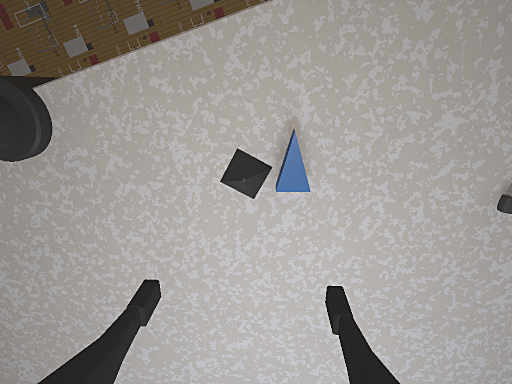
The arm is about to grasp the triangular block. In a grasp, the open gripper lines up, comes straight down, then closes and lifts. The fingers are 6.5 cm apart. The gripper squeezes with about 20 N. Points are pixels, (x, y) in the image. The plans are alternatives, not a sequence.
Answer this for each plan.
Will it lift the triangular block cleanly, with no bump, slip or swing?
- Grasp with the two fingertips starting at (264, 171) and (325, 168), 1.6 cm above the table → Yes
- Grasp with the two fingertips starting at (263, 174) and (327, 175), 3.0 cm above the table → No
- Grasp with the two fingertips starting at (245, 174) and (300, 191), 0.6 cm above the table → No
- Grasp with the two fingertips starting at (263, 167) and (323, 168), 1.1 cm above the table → Yes
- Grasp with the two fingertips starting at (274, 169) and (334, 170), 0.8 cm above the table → Yes
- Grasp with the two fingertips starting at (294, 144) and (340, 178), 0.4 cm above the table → No
